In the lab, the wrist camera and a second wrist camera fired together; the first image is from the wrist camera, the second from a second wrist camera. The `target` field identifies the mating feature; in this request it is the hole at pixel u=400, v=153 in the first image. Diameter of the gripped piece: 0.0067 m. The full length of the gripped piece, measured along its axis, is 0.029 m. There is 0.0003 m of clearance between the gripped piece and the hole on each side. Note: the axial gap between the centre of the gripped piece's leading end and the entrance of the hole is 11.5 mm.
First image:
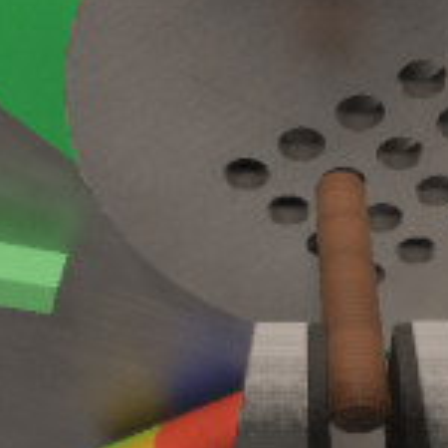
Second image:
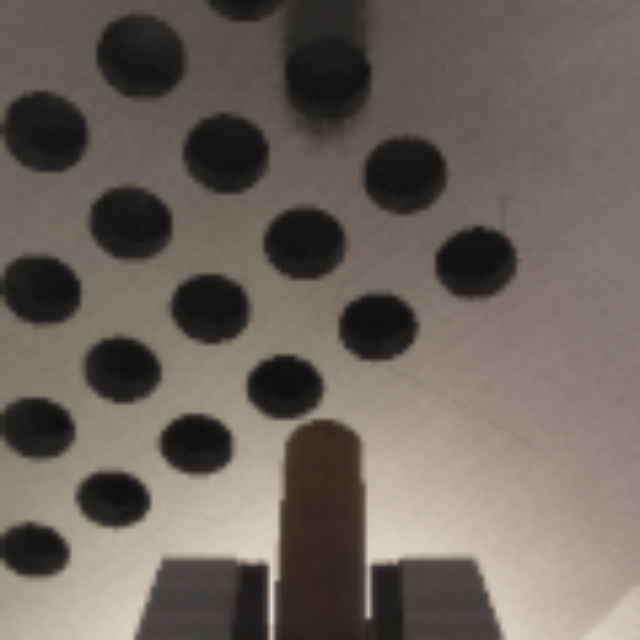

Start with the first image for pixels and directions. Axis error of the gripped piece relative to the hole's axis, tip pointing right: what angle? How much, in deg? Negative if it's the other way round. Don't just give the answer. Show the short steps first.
Tip at (339, 185)
20 mm back along its center line: (352, 331)
If it were straight, that would be at (349, 331)
The difference has a component of 3.0 px right
At about 8.99 px/mm, that's 3.0 / 8.99 = 0.3 mm
Its rear end leans asin(0.3 / 20) = 1° that way, so its tip points left
So: -1

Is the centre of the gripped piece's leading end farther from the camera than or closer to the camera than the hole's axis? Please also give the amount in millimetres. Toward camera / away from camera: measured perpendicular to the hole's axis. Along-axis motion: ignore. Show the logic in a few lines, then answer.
The first image: tip at (339, 185), hole at (400, 153)
The second image: tip at (324, 447), hole at (210, 309)
Let g be the gap along the axis, d the offset away from the first image's camera, and s the offset to the right in the first image
s ≈ -9.1 mm
In the first image it looks 3.0 mm out along the axis: 0.75 g + 0.66 d + 0.03 s = 3.0
In the second image it looks 10.3 mm out along the axis: 0.51 g - 0.82 d + 0.25 s = 10.3
Solving: g = 11.5 mm, d = -8.2 mm
So: Closer, 8.2 mm

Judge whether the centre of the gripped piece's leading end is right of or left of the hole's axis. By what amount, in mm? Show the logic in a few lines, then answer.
Tip at (339, 185), hole at (400, 153)
Gap along the axis ≈ 11.5 mm
Pushed straight in, it lands at (335, 121)
Its miss has a component of 60.9 px left
Scale that way ≈ 6.68 px/mm
Offset = 60.9 / 6.68 = 9.1 mm
So: Left, 9.1 mm
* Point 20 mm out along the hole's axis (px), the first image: (419, 273)
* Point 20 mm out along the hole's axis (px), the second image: (192, 440)
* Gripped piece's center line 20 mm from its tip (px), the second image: (320, 611)
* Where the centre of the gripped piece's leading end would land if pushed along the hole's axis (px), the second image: (323, 373)
